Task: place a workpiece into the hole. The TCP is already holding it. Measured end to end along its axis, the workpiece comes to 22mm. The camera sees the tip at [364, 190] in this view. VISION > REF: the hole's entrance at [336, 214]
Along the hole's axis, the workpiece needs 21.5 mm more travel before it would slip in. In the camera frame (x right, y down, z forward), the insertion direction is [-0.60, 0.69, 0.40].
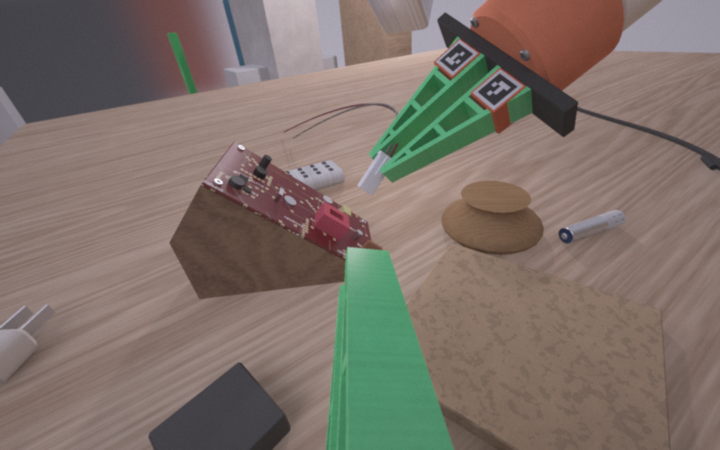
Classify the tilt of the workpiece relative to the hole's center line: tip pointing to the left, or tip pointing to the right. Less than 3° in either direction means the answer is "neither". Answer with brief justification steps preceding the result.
Tip at [364, 190]
20 mm back along its center line: [384, 160]
If it were straight, that would be at [387, 162]
The difference has a component of 4.0 px to the left
At about 1.87 px/mm, that's 4.0 / 1.87 = 2.1 mm
Its tail end leans asin(2.1 / 20) = 6° that way, so its tip points to the right
=> Right
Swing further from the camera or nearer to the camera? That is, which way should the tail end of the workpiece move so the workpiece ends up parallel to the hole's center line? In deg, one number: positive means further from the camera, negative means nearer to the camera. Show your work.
If it were straight, the workpiece would be seen about 72° from end-on
It's seen about 89° from end-on
Its tail end leans 89 - 72 = 17° further from the camera, so its tip points nearer to the camera
=> -17
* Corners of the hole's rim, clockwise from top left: [329, 208], [343, 216], [344, 221], [329, 213]
